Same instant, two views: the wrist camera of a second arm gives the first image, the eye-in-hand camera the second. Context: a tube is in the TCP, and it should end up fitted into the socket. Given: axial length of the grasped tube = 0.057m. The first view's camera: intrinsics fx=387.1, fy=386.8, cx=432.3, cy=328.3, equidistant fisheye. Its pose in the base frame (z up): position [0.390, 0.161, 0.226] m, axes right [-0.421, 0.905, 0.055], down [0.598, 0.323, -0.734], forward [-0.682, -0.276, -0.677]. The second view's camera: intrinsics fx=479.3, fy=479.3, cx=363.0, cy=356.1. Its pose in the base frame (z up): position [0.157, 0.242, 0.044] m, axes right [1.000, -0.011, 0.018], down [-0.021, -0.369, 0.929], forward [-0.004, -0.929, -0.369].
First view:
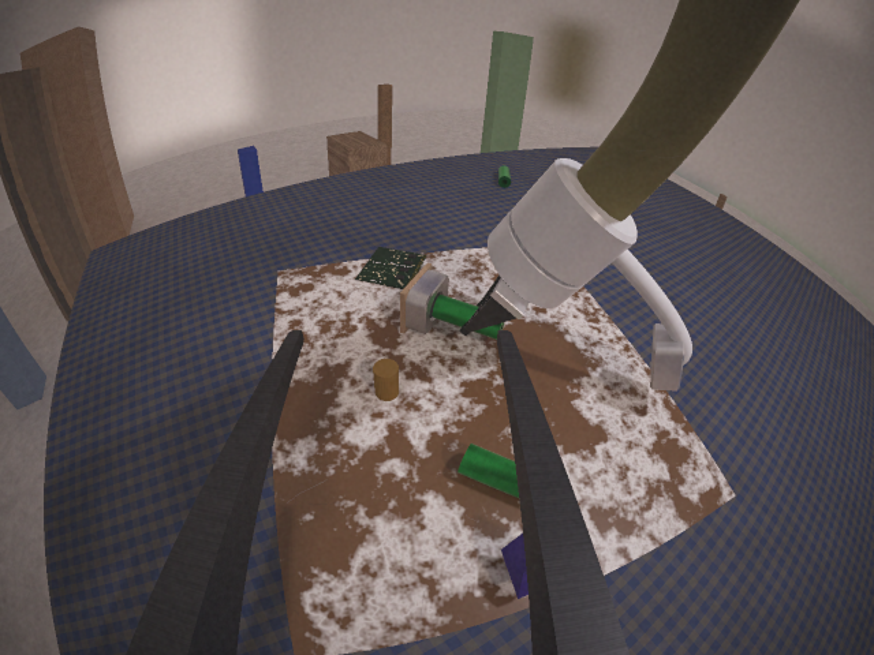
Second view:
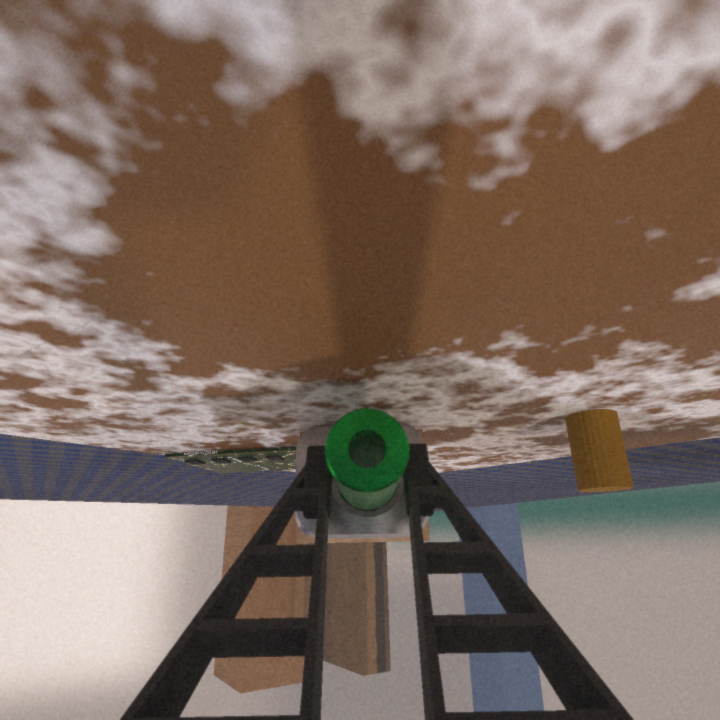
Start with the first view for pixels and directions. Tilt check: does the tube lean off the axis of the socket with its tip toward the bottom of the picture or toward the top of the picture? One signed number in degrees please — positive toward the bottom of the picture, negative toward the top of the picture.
0
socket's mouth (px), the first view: (436, 306)
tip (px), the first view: (437, 306)
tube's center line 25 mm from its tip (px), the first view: (465, 315)
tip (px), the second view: (367, 479)
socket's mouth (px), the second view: (367, 477)
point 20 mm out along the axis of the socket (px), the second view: (367, 469)
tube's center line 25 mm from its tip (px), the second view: (367, 468)
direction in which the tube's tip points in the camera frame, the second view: [0.01, 0.37, 0.93]
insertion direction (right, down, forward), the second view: [0.01, 0.37, 0.93]
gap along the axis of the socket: 1.1 mm
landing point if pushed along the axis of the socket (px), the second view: (367, 479)
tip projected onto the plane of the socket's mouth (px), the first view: (436, 305)
